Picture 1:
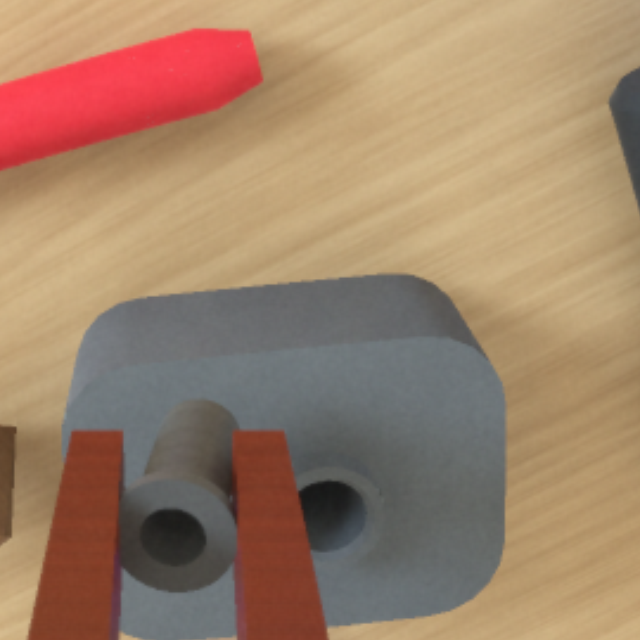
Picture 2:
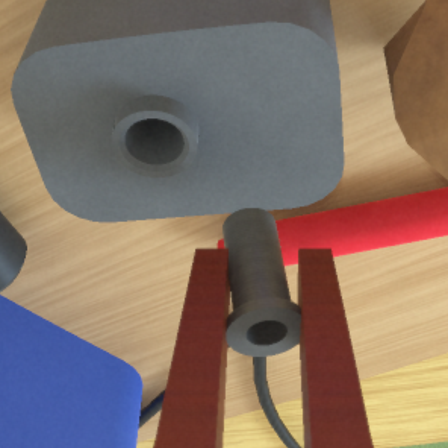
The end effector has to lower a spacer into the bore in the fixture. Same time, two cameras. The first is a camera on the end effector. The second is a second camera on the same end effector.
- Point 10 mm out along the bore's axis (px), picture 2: (147, 184)
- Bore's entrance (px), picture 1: (327, 520)
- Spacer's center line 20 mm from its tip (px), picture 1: (177, 518)
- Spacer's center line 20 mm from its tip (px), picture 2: (263, 314)
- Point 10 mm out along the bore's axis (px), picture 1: (335, 560)
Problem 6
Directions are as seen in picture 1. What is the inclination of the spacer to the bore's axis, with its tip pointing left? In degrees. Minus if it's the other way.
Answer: -7
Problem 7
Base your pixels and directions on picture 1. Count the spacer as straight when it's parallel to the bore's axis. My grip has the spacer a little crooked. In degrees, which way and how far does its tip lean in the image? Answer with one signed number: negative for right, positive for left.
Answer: -7°
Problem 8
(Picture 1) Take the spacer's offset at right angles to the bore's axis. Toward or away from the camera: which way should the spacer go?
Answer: Away from the camera
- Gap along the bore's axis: 5.7 mm
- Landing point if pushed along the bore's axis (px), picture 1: (199, 417)
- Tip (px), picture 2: (249, 227)
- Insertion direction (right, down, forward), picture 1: [0.00, -0.40, 0.92]
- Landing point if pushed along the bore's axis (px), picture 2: (249, 205)
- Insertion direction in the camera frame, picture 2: [0.00, -0.72, 0.70]
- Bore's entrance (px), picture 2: (153, 145)
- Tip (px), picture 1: (200, 436)
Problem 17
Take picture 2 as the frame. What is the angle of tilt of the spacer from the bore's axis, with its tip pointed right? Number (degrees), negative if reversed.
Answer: -7
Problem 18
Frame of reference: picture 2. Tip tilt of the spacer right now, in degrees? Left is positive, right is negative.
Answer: +7°
